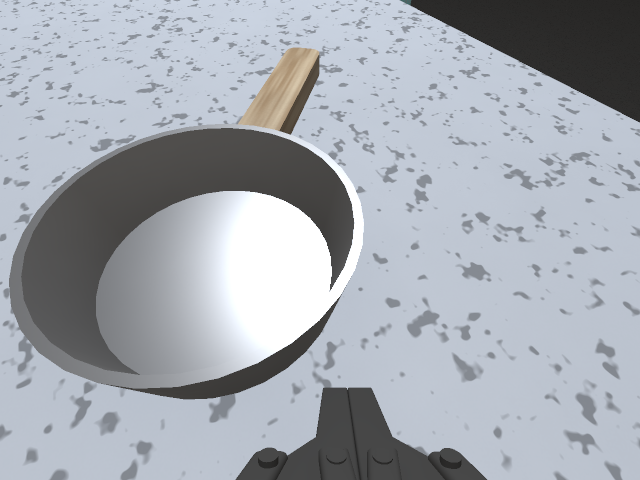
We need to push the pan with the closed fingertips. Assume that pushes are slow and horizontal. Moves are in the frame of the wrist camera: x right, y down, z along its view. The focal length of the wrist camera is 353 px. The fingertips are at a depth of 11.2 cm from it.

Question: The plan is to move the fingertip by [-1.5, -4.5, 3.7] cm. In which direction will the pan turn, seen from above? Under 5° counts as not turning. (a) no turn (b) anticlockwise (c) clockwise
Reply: b
